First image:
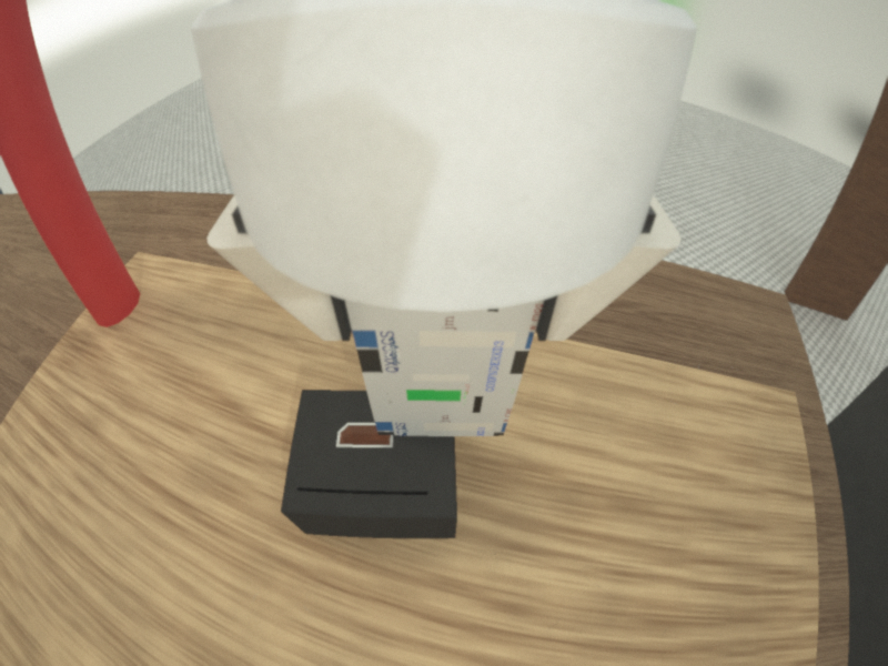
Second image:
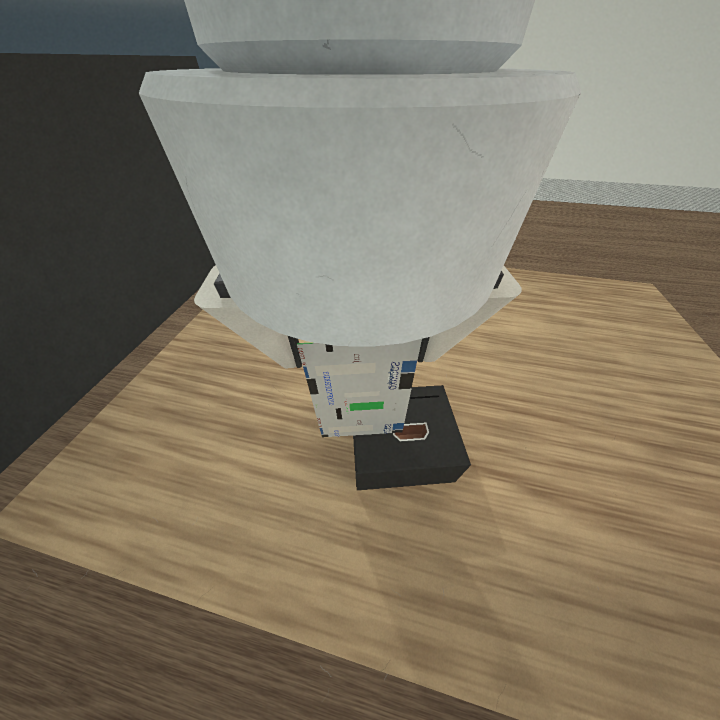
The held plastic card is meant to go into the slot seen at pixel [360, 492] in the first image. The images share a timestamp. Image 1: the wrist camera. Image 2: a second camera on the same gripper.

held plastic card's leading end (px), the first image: (440, 435)
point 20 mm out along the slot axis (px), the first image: (351, 473)
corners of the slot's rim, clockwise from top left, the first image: (298, 487), (425, 491), (425, 494), (298, 490)
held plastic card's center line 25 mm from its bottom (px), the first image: (441, 407)
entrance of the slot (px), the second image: (403, 398)
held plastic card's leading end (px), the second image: (362, 434)
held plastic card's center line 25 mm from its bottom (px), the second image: (361, 414)
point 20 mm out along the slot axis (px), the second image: (407, 382)
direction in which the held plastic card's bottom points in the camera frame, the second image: [0.02, 0.68, 0.73]
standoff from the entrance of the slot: 0.6 mm
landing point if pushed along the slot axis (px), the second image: (362, 434)
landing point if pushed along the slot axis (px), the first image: (440, 435)
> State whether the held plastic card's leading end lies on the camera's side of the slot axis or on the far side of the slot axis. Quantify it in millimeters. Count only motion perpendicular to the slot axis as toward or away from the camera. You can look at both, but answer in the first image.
18.2 mm to the far side
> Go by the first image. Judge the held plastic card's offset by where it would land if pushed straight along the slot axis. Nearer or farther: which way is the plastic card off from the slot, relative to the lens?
Farther
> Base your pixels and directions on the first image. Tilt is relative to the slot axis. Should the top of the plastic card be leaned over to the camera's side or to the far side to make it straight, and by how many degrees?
To the far side, 2.2 degrees.
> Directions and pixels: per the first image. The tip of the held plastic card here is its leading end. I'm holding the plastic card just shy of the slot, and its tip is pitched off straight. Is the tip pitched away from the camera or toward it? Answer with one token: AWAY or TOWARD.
AWAY
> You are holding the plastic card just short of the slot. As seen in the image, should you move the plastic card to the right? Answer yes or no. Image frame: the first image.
No
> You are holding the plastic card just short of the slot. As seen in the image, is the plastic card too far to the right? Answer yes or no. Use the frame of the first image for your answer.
Yes
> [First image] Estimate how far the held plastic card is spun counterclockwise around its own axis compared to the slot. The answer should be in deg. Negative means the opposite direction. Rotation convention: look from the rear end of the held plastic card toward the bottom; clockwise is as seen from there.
-1.0
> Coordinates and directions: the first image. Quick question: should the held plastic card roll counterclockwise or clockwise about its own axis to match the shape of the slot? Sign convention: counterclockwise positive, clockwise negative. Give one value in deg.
1.0
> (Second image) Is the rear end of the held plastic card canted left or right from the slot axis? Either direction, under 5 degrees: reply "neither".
neither
